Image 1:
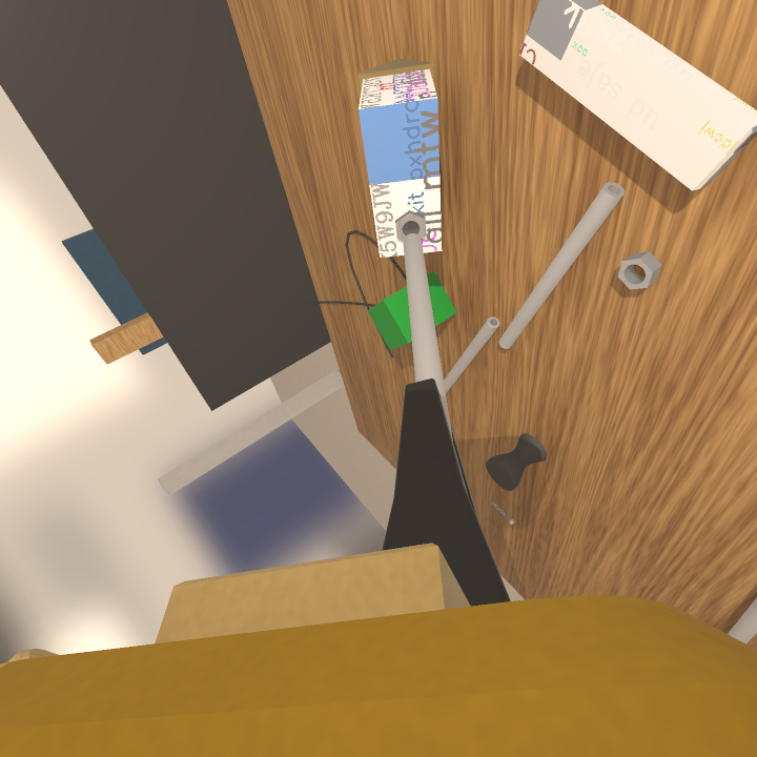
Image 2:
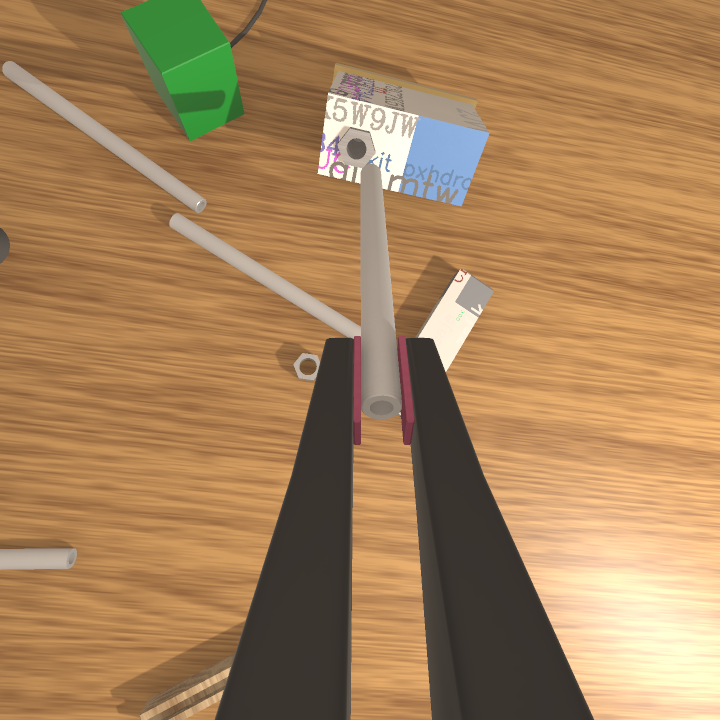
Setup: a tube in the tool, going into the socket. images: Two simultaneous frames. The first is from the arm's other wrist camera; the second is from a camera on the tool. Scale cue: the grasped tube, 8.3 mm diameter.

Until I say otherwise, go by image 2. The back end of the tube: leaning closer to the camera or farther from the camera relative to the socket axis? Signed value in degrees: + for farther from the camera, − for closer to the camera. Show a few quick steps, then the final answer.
Tip at x=370, y=174
50 mm back along its center line: x=373, y=238
If it were straight, that would be at x=366, y=233
The difference has a component of 3.8 px farther from the camera
At about 2.98 px/mm, that's 3.8 / 2.98 = 1.3 mm
Its back end leans asin(1.3 / 50) = 1° that way, so its tip points closer to the camera
Answer: 1

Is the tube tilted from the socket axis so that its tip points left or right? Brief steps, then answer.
Tip at x=370, y=174
50 mm back along its center line: x=373, y=238
If it were straight, that would be at x=366, y=233
The difference has a component of 8.2 px right
At about 3.2 px/mm, that's 8.2 / 3.2 = 2.6 mm
Its back end leans asin(2.6 / 50) = 3° that way, so its tip points left
Answer: left

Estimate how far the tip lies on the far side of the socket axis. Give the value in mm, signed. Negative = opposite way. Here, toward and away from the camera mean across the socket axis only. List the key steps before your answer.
Image 2: tip at x=370, y=174, socket at x=356, y=149
Image 1: tip at x=412, y=242, socket at x=411, y=229
Let g be the gap along the axis, d the offset away from image 2's camera, and s the offset to the right in image 2
s ≈ 7.2 mm
In image 2 it looks 7.8 mm out along the axis: 0.29 g + 0.95 d - 0.06 s = 7.8
In image 1 it looks 5.6 mm out along the axis: 0.47 g - 0.07 d - 0.88 s = 5.6
Solving: g = 25.5 mm, d = 0.9 mm
Answer: 0.9
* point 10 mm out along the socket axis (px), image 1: x=411, y=239
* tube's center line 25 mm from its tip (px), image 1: x=415, y=270
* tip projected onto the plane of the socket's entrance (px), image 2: x=372, y=153
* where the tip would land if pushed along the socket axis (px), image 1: x=410, y=215

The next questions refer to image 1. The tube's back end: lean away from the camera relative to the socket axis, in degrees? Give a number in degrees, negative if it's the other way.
-3
